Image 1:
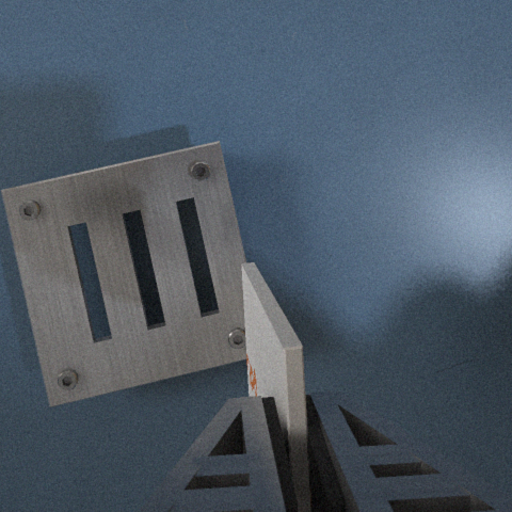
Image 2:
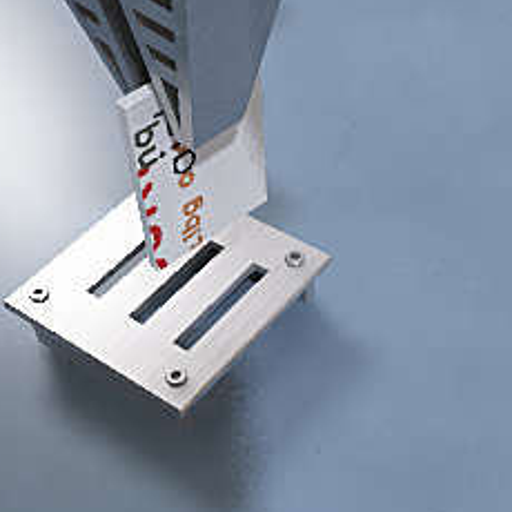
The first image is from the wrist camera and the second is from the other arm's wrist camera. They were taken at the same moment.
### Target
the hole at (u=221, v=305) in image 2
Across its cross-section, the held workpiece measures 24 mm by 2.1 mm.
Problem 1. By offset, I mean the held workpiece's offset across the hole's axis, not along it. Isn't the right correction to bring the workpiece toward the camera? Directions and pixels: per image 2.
No
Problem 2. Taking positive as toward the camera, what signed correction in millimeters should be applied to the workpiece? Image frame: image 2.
-9.7 mm
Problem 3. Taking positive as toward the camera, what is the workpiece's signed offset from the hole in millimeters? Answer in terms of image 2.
+9.7 mm
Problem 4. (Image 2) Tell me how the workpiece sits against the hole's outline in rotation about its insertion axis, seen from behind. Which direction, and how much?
Clockwise, 9.4 degrees
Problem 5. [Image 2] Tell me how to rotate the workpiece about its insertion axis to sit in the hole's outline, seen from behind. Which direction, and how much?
Counterclockwise, 9.4 degrees
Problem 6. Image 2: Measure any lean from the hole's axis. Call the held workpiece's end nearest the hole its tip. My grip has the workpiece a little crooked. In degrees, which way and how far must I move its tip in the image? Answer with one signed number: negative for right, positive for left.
-2.5°
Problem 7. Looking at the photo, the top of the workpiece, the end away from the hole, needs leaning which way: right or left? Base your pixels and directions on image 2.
left
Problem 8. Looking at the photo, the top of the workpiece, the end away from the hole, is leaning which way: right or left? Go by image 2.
right
